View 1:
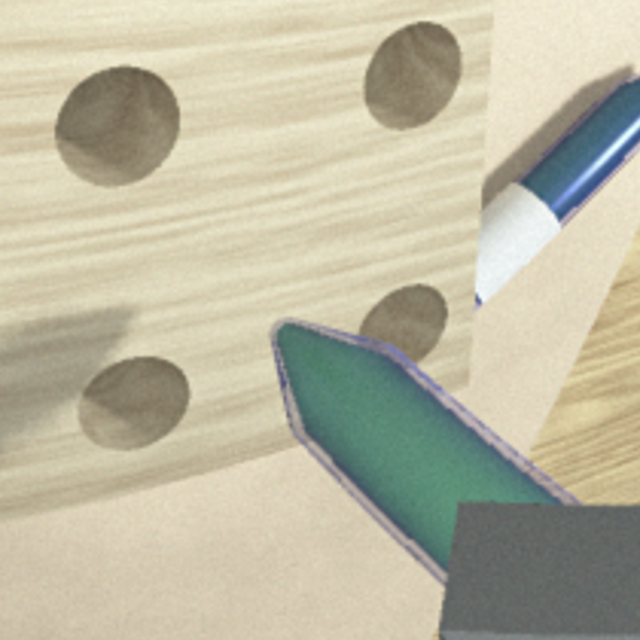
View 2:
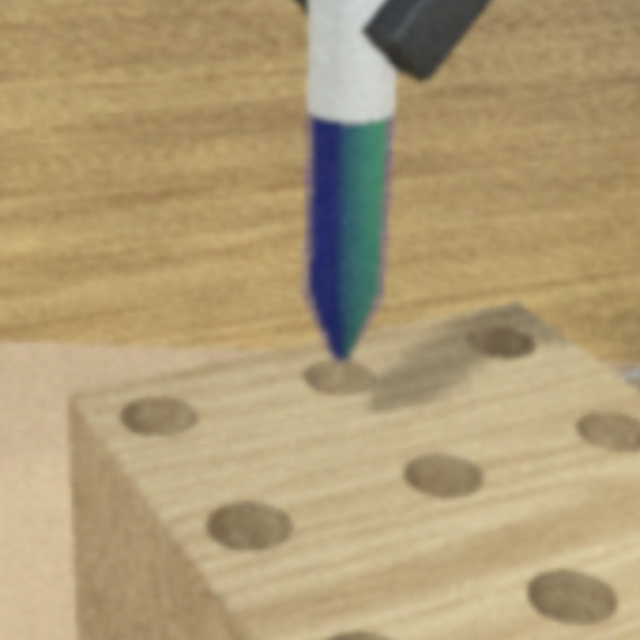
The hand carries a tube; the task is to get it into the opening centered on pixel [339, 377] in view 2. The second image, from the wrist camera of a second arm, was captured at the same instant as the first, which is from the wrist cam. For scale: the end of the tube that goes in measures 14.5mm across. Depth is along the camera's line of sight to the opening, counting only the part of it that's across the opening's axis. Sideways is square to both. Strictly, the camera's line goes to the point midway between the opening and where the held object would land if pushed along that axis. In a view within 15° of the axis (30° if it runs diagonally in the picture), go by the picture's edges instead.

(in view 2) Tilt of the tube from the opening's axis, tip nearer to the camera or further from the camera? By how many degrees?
nearer, 2 degrees

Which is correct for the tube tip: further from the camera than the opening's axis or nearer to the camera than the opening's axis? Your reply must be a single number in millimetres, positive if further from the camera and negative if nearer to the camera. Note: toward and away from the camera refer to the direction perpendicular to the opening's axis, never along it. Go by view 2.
-22.6

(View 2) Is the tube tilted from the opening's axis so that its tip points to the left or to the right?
right

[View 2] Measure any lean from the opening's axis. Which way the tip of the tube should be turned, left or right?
It should be turned to the left.
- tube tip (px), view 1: (283, 329)
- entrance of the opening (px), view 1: (134, 404)
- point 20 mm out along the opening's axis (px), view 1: (211, 502)
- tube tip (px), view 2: (340, 359)
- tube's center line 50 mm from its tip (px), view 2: (351, 90)
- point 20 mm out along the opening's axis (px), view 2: (346, 288)
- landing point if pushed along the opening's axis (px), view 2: (335, 435)
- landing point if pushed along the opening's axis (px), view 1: (215, 260)

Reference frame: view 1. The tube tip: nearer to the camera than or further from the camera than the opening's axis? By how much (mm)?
nearer, 11.1 mm

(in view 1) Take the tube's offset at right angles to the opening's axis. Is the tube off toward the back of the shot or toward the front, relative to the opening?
Toward the front
